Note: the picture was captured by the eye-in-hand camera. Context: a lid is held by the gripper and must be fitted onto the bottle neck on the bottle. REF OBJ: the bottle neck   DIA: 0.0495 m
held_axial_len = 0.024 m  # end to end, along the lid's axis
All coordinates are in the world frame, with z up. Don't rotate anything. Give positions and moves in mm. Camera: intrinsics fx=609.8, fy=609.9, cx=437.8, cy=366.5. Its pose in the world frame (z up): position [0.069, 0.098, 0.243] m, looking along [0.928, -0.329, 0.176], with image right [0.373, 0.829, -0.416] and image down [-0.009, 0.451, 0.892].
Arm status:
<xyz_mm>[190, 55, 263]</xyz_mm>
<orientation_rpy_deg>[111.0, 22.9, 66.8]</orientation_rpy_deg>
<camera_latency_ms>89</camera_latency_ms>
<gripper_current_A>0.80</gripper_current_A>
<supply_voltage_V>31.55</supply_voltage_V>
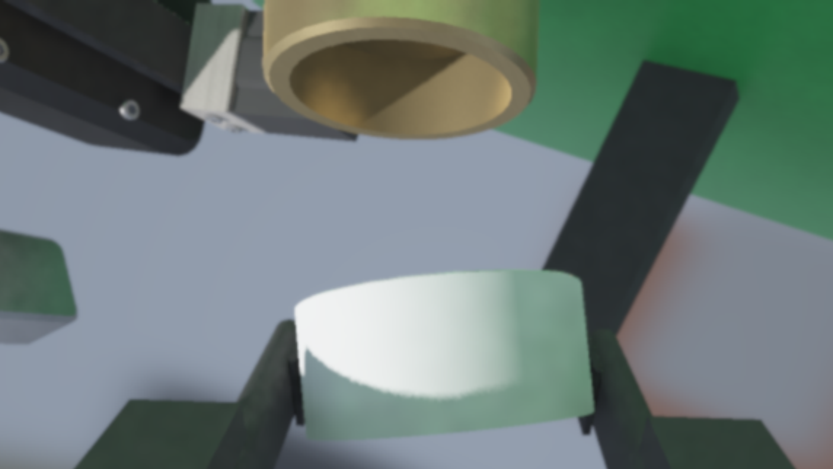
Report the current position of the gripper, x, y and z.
[190, 55, 263]

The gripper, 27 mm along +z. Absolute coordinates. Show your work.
Now at [190, 55, 263]
Move by [0, 0, 27]
x: 190 + 0 = 190
y: 55 + 0 = 55
z: 263 + 27 = 290
So: [190, 55, 290]
